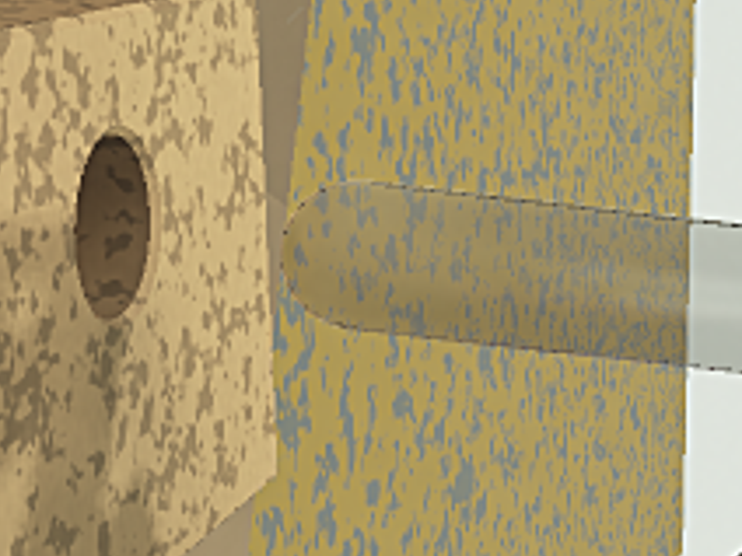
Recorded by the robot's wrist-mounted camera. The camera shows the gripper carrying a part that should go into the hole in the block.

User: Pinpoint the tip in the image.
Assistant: (285, 246)

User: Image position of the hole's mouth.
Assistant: (120, 227)

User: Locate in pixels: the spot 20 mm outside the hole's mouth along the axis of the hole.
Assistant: (460, 240)

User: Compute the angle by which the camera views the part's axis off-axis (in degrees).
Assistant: 74°

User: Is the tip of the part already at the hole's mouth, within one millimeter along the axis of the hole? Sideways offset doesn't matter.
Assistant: No

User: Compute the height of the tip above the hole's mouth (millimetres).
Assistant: 10 mm

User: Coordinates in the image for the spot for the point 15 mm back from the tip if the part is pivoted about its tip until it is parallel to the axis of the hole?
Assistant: (542, 256)

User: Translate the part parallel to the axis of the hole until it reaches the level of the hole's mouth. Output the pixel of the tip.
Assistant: (109, 240)

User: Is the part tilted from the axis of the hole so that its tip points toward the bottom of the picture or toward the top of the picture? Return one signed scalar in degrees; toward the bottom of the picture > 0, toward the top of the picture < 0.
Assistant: -4

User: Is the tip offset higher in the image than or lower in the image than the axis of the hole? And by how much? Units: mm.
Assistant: Lower, 1 mm

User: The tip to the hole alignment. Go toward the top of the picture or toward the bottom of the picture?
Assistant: Up

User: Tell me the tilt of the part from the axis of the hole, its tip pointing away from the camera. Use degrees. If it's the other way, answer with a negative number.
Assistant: -3

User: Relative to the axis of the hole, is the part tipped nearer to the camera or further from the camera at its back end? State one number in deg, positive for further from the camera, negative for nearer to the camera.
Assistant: 3
